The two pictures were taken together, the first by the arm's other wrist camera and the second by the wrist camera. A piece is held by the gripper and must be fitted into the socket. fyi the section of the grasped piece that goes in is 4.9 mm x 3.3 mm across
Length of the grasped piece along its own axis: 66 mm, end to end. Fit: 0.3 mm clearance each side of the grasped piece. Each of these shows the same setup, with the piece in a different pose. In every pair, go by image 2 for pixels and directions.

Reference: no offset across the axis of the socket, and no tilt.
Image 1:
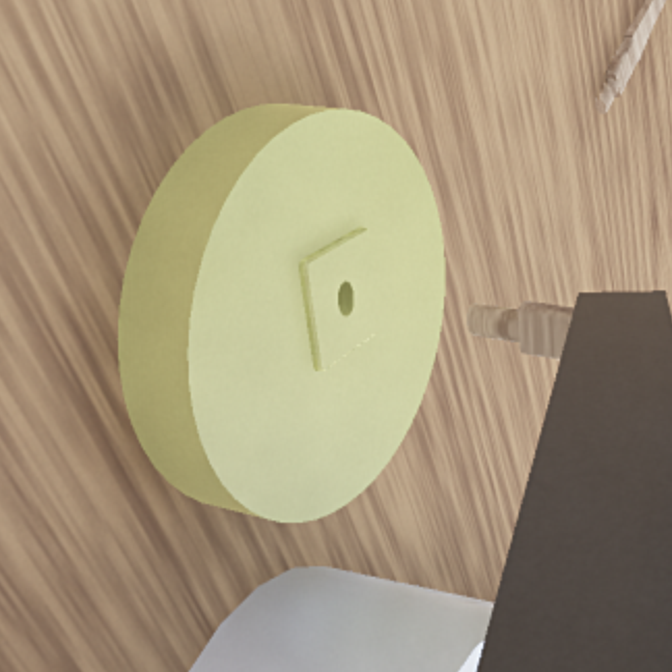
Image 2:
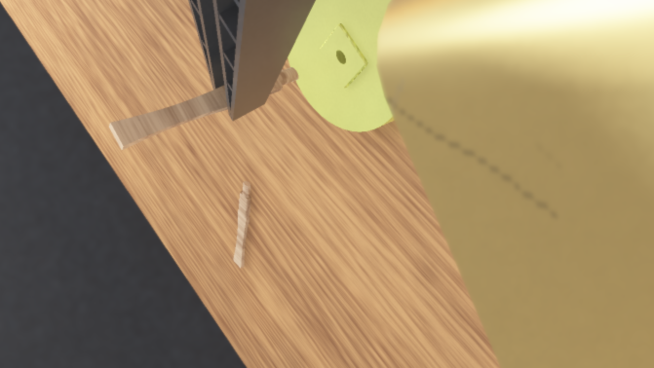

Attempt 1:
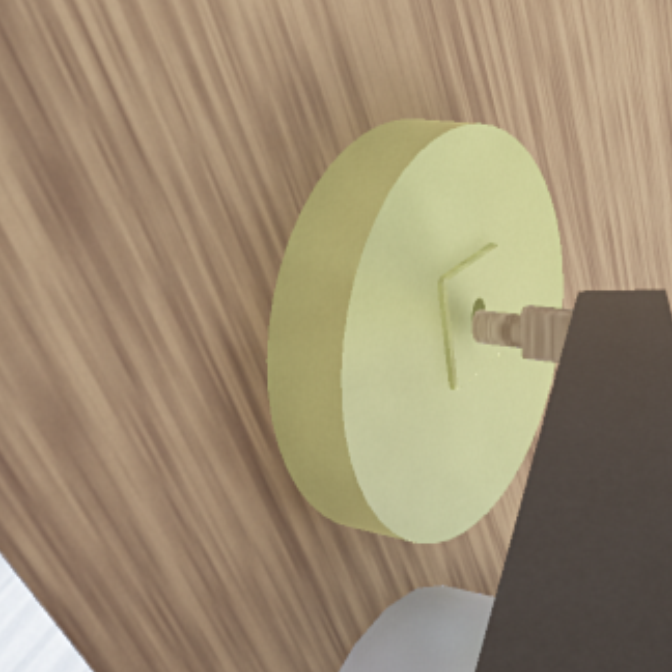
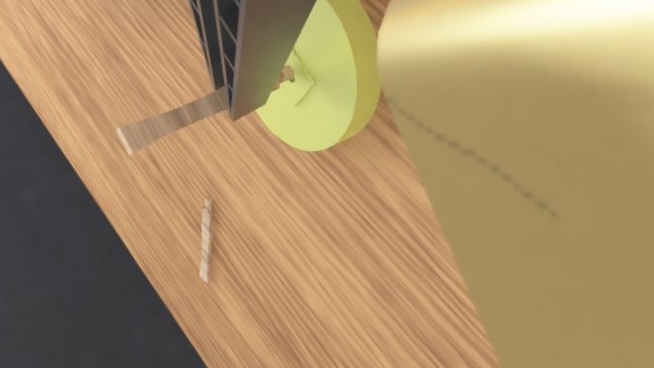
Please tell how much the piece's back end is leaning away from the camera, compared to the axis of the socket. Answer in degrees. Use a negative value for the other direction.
-4
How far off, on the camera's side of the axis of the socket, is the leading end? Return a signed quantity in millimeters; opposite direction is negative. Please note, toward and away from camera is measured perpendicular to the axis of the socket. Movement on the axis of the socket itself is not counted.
3.0
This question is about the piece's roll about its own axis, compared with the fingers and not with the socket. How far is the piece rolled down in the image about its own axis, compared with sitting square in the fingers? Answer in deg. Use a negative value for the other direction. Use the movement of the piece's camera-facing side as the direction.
12
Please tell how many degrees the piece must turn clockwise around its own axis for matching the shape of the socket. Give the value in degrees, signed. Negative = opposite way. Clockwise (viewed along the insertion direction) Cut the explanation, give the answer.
-13
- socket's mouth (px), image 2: [289, 75]

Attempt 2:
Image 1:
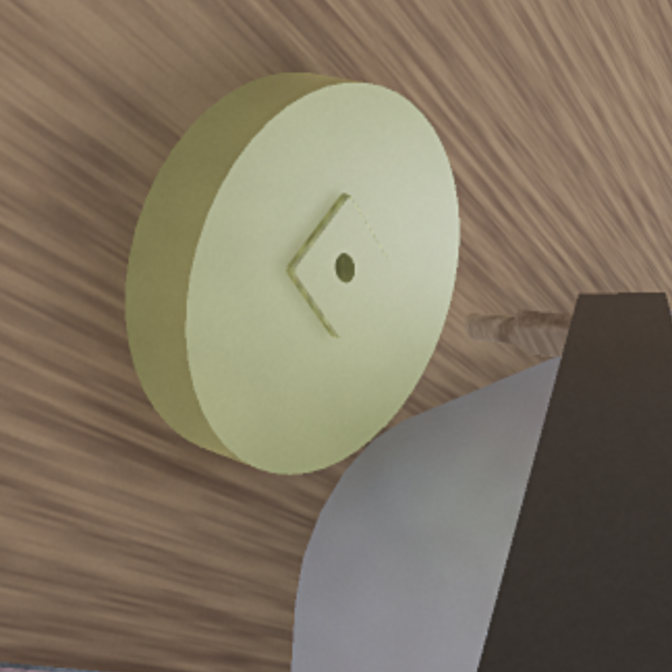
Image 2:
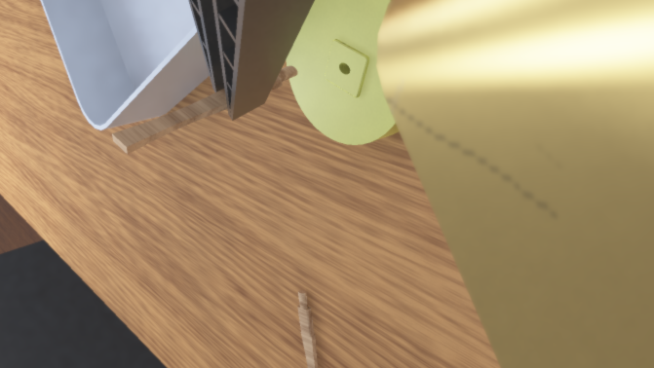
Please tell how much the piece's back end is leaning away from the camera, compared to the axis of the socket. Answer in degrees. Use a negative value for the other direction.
3
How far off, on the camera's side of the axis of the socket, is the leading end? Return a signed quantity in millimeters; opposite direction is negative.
2.1
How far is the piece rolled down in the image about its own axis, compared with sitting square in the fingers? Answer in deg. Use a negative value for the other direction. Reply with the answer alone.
-30
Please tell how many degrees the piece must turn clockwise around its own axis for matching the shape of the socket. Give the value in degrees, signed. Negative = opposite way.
0
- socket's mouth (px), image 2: [344, 68]

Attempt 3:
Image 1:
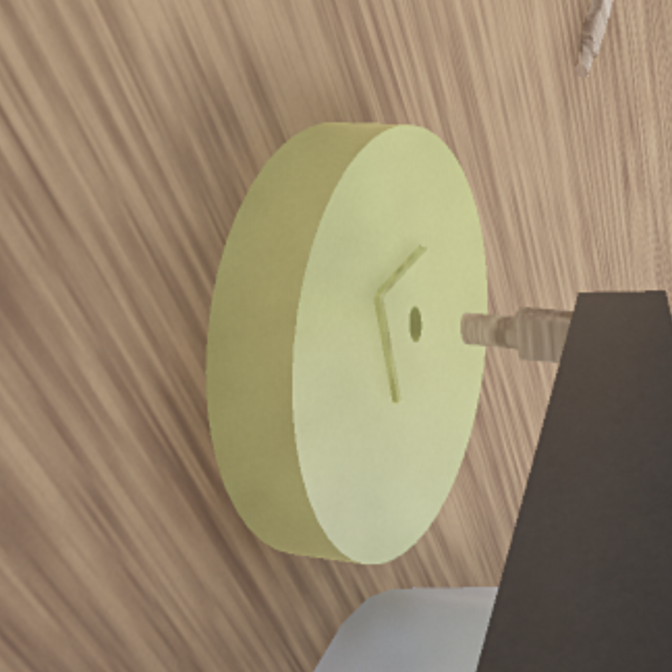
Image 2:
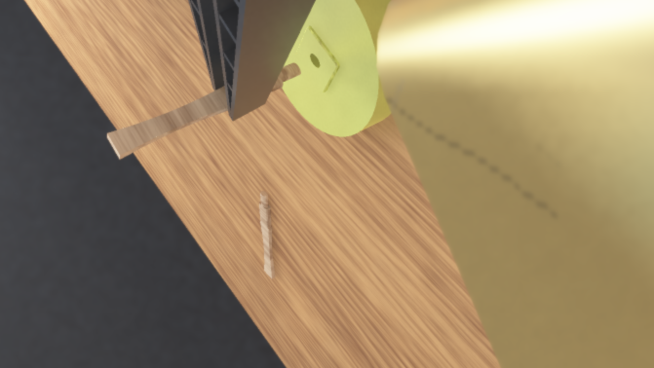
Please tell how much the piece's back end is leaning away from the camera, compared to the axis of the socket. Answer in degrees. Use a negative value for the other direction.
0
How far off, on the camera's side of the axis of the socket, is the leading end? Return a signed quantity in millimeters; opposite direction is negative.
0.1
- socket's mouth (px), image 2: [315, 60]

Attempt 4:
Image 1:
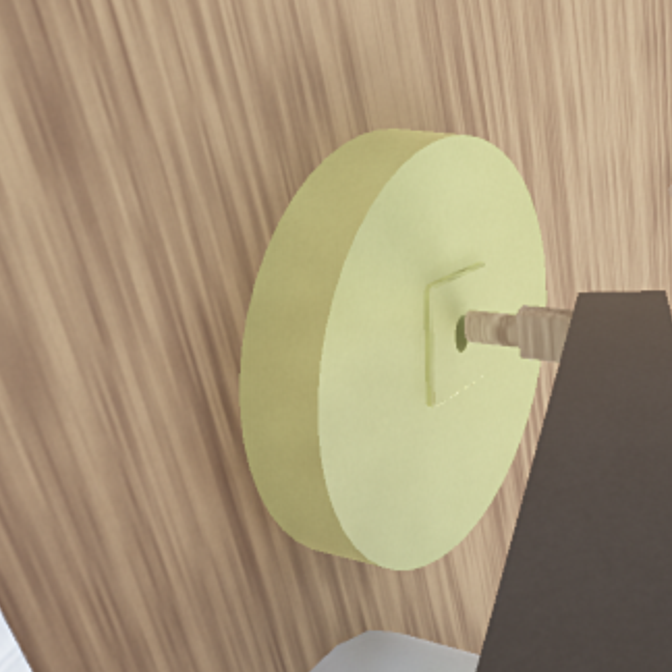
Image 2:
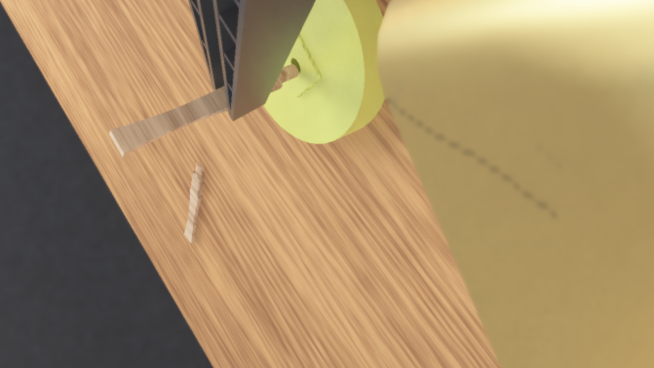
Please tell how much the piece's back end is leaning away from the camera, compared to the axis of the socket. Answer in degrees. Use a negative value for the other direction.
2
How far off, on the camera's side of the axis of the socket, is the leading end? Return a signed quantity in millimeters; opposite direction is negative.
0.4
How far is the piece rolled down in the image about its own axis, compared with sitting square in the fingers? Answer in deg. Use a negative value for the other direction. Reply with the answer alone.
0
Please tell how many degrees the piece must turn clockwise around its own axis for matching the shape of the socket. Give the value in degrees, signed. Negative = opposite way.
8
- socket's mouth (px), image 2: [295, 65]

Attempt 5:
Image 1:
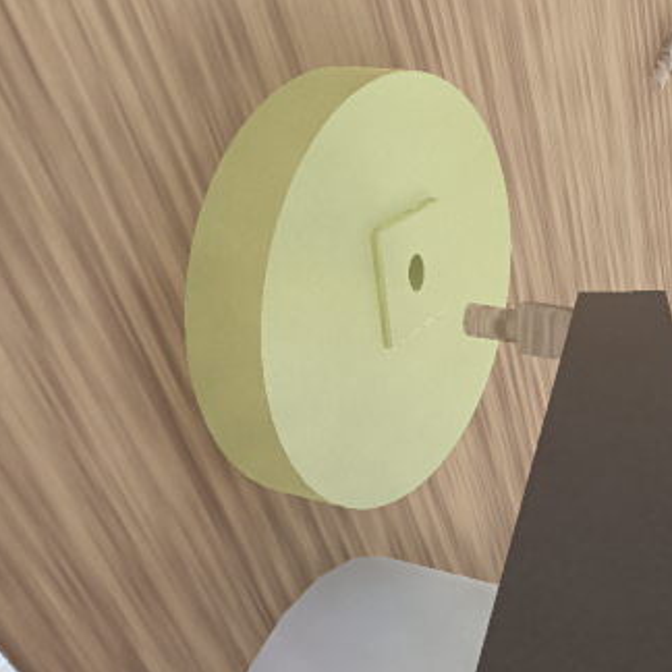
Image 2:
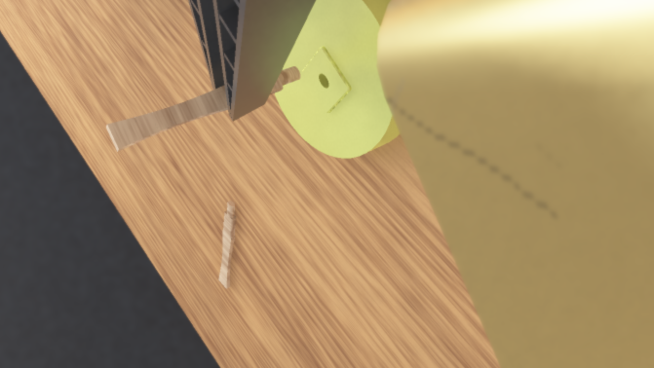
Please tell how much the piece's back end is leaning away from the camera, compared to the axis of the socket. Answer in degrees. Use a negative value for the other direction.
5
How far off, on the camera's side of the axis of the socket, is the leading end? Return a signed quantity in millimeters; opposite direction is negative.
-2.2
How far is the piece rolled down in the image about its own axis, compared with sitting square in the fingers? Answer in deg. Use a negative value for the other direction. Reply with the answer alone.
7
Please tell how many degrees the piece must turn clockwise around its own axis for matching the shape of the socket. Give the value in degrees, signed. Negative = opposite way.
-7
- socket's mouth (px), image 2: [323, 80]
